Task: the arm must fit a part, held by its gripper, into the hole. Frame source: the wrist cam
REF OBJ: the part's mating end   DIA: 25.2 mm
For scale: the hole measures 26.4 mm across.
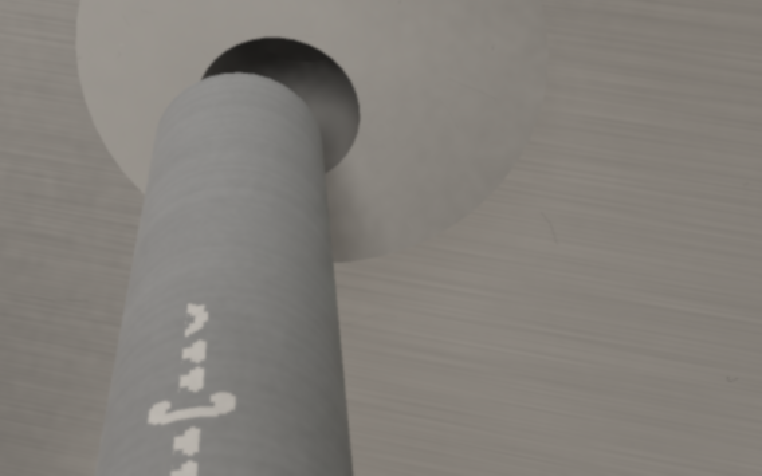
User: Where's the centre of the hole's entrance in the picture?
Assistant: (276, 113)
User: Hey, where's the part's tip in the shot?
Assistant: (237, 149)
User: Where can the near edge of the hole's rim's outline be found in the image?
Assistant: (296, 40)
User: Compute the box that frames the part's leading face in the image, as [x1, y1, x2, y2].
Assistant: [155, 73, 322, 220]
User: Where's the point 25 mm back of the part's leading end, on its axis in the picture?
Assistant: (234, 239)
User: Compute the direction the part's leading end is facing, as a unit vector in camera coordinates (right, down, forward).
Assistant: [0.09, -0.42, 0.90]
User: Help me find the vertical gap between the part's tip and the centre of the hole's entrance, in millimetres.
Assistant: 13.2
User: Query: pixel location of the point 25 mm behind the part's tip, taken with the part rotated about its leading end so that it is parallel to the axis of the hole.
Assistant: (211, 237)
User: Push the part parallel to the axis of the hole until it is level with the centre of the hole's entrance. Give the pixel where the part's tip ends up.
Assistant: (249, 110)
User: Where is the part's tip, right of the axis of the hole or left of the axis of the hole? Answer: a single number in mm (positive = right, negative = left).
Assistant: -4.2
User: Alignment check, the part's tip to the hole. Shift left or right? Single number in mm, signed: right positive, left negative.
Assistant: +4.2
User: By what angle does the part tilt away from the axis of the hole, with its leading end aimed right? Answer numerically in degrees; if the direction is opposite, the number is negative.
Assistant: -6.6
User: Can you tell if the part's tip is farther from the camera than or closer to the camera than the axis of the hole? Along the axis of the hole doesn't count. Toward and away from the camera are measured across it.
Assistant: farther
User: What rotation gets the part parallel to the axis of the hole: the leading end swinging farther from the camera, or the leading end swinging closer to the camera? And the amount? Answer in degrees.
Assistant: 1.5 degrees closer
